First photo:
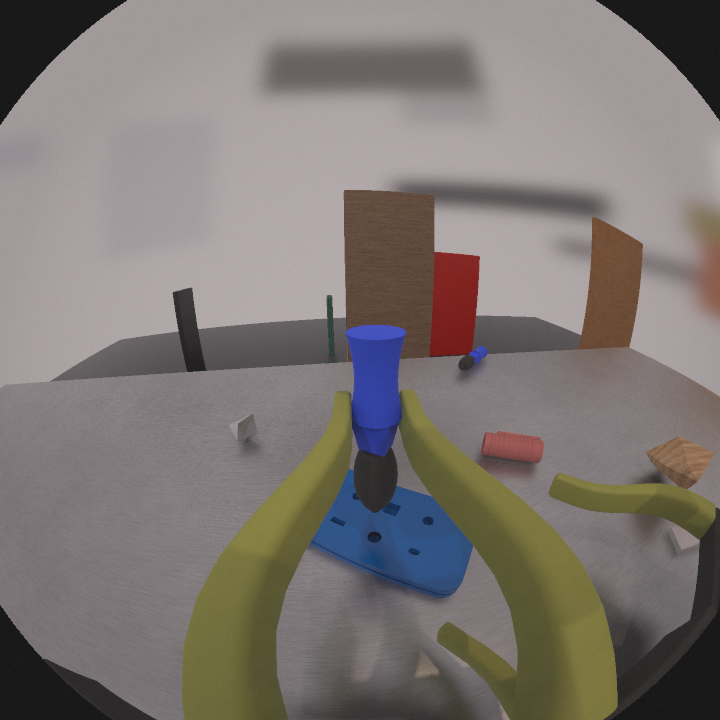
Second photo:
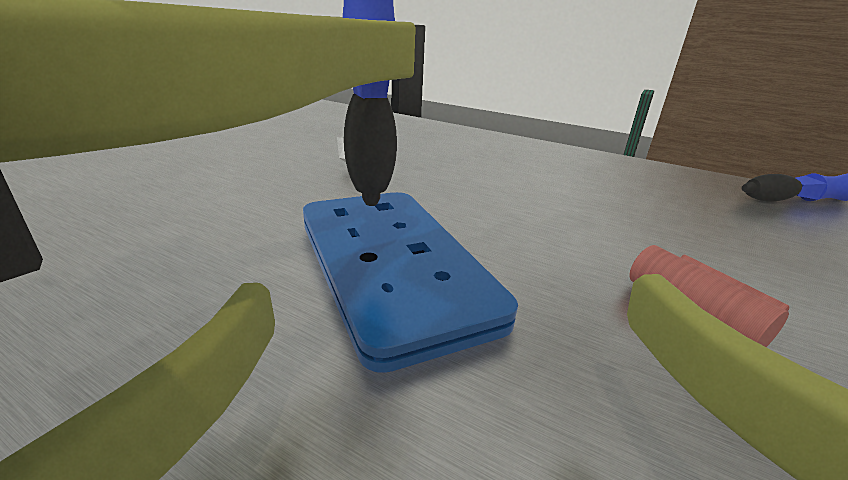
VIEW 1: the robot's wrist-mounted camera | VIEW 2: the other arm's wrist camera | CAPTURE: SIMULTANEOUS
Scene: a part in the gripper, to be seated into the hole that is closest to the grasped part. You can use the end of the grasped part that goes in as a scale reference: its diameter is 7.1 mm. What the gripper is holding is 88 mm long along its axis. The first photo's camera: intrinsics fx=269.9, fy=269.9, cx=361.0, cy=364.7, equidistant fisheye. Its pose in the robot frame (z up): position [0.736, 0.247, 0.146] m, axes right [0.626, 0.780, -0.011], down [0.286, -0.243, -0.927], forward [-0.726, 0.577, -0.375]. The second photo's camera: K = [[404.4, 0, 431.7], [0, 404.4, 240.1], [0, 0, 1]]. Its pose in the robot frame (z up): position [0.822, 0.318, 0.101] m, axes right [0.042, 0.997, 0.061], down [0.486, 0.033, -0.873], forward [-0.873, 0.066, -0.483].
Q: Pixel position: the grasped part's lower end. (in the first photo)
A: [375, 509]

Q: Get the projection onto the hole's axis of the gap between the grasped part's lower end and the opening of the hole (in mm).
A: 23.9 mm

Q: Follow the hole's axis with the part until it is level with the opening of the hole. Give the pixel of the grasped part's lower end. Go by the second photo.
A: [372, 255]

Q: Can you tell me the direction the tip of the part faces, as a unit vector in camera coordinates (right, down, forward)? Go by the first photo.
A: [0.02, 0.93, 0.36]

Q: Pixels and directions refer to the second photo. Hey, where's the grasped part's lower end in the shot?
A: [371, 203]

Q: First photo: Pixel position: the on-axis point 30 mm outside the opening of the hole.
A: [375, 505]

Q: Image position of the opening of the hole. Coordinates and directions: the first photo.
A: [374, 537]

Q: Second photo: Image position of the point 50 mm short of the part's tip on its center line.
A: [369, 67]

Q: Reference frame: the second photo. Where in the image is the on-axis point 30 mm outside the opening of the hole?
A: [367, 190]

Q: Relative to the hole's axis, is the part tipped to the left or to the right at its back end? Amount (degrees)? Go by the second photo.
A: 0 deg

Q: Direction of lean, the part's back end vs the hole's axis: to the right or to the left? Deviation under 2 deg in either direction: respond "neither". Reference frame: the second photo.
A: neither

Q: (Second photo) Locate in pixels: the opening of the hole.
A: [368, 257]

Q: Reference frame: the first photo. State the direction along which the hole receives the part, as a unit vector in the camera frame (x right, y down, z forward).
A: [0.01, 0.93, 0.37]

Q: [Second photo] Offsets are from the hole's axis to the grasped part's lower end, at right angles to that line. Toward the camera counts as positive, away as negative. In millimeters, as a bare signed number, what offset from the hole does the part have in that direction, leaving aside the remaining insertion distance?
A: -1.6

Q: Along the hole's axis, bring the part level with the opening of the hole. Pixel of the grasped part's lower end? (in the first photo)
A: [374, 533]

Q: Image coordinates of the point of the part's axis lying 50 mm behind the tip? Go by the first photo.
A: [375, 428]

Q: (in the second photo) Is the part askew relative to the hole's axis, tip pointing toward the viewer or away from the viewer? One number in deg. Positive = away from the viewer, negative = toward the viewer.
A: -1

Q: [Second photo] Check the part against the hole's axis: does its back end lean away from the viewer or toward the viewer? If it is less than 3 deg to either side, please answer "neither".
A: neither
